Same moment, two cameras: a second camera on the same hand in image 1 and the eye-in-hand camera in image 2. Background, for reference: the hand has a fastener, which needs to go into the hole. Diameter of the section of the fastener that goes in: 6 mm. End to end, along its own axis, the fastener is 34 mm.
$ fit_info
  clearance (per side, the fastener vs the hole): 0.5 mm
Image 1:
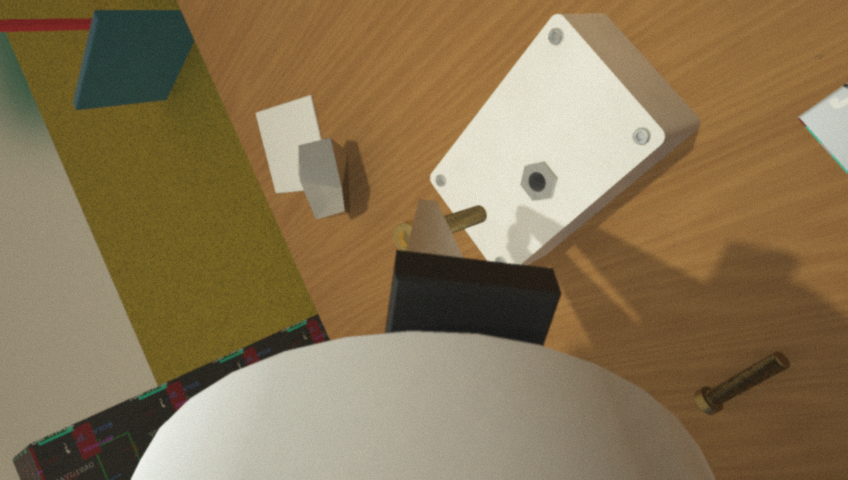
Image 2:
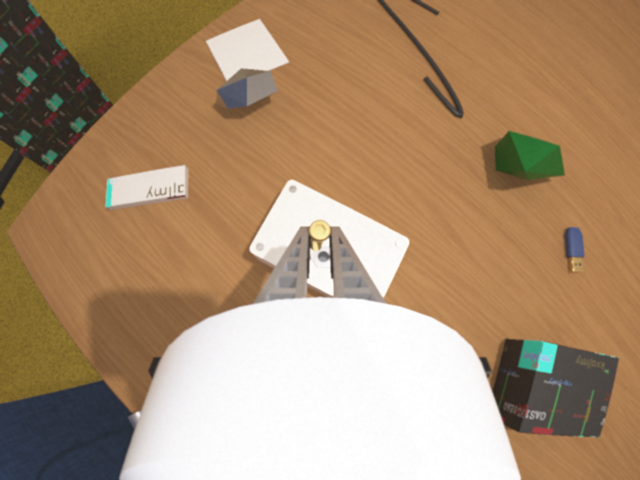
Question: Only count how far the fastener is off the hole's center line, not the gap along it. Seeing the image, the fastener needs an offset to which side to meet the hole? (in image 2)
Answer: The right
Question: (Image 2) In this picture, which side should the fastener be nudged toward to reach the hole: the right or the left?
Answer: It should be nudged toward the right.
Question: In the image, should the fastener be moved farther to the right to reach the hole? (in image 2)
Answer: Yes
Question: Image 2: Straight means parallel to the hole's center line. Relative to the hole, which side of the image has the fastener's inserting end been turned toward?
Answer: Left
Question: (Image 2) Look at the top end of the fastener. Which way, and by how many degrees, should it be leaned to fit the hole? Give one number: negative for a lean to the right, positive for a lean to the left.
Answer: +2.5°
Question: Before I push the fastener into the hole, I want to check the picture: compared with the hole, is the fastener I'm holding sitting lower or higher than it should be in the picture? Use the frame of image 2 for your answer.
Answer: higher
